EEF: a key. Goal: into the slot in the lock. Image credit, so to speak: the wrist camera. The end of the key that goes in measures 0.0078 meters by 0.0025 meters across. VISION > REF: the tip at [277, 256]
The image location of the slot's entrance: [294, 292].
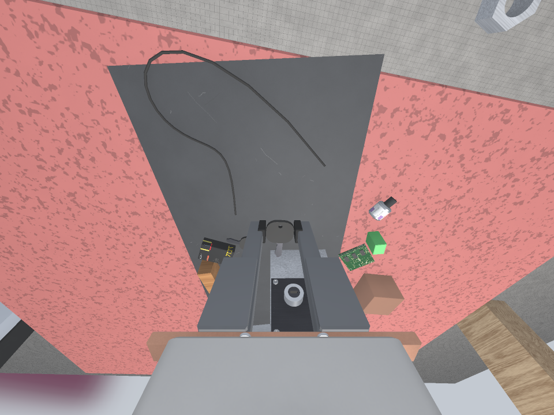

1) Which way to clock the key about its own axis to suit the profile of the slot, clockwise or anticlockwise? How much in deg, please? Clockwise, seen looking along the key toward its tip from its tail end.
Can't tell exactly from this view: somewhere between 14° clockwise and 24° anticlockwise. A closer look or another angle would help.

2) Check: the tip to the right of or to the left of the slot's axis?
left

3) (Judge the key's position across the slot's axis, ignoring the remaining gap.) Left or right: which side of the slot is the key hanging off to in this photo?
left

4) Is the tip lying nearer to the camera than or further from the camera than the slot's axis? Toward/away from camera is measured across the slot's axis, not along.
further

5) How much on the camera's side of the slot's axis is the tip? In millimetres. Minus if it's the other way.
-16.2
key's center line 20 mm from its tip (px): [278, 242]
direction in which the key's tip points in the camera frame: [-0.06, 0.83, 0.56]
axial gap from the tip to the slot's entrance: 40.8 mm
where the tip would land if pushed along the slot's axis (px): [277, 278]
